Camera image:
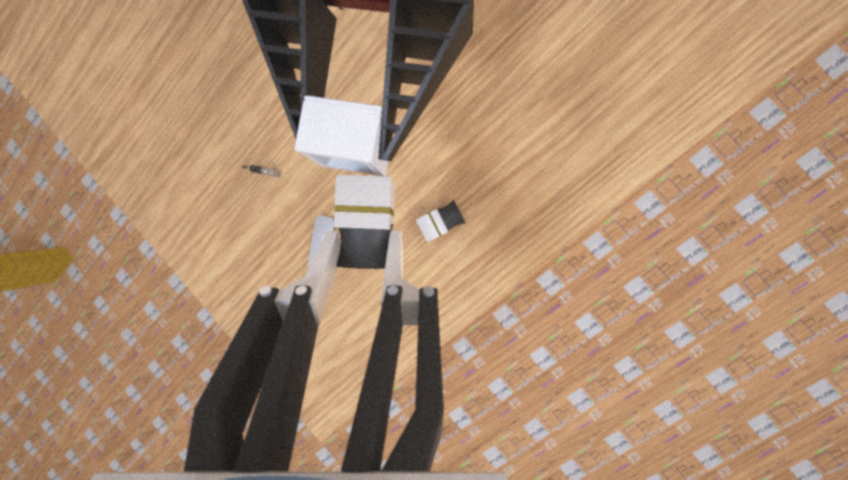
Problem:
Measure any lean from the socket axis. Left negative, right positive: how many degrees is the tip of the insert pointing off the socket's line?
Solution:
-8.2°
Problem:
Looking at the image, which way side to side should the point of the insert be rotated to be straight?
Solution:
Right
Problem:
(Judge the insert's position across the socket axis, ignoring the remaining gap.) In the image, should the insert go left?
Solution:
Yes
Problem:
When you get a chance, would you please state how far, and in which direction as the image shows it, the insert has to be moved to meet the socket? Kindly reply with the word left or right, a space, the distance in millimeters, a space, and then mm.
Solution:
left 13.3 mm
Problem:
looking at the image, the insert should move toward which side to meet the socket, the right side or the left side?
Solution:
the left side
